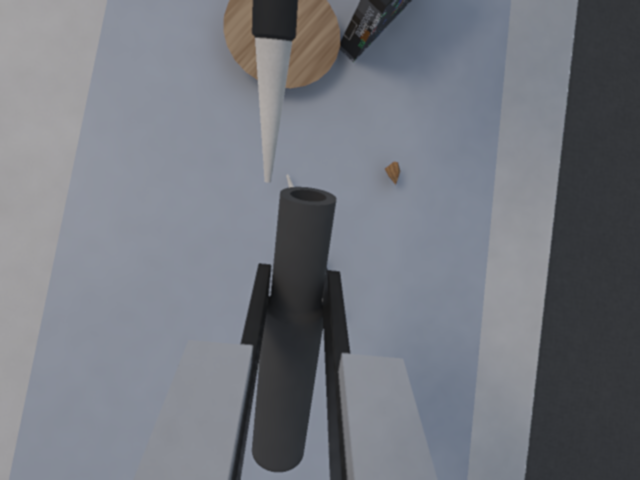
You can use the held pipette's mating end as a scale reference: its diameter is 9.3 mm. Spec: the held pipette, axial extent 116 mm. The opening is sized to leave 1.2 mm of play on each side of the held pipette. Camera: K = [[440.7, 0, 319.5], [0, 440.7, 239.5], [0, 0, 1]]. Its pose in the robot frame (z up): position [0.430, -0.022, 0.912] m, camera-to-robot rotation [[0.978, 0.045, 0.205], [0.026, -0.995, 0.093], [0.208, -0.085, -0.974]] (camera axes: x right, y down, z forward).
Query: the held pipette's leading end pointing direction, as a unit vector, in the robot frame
[0.04, -0.89, -0.46]
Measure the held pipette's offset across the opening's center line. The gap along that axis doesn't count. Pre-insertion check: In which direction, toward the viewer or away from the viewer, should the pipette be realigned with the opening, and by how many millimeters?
Away from the viewer, 11.3 mm
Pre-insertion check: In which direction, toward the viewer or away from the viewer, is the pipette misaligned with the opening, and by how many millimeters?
Toward the viewer, 11.3 mm
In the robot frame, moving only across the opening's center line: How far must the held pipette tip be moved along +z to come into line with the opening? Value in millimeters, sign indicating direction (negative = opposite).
-8.3
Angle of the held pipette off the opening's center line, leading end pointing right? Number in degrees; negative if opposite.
2
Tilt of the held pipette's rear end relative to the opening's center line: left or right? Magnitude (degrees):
Left, 2°
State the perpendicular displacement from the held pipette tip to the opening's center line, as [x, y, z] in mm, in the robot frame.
[13.8, 4.6, -8.3]
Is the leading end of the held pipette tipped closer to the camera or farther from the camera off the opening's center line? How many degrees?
Closer, 1°
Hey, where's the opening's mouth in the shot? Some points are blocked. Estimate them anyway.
(308, 195)
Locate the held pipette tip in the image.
(267, 181)
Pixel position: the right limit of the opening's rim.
(326, 197)
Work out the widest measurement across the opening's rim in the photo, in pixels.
37 px
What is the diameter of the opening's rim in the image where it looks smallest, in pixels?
11 px
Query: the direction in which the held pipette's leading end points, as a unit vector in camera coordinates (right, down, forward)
[-0.09, 0.92, 0.38]
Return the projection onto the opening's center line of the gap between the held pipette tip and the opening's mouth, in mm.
6.3 mm
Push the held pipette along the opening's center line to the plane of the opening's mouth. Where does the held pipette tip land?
(266, 202)
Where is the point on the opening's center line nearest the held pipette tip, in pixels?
(310, 175)
